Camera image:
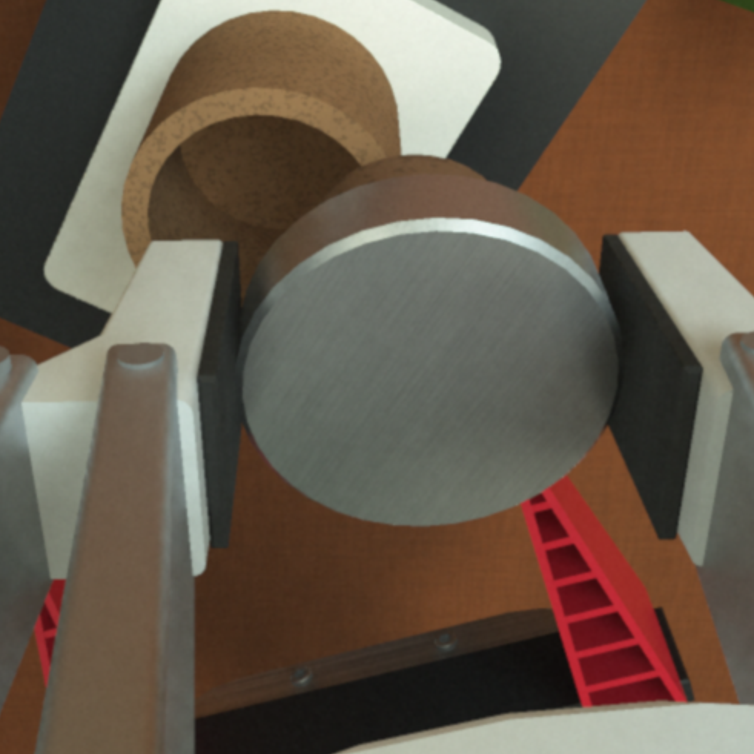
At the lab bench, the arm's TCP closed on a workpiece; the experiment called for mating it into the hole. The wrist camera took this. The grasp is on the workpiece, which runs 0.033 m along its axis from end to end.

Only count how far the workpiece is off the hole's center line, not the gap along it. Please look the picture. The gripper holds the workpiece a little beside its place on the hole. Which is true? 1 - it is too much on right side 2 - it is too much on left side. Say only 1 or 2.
1
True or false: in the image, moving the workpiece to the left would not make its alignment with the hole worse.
True
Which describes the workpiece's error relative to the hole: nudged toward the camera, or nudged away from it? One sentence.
It's nudged away from the camera.
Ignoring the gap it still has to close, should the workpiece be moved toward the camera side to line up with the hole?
Yes
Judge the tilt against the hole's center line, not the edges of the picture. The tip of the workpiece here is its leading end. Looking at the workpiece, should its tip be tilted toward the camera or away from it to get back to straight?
away
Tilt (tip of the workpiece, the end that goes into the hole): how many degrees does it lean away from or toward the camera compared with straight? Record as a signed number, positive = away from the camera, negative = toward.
-3°
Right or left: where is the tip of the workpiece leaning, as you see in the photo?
left
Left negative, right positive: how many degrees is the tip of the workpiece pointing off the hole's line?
-2°
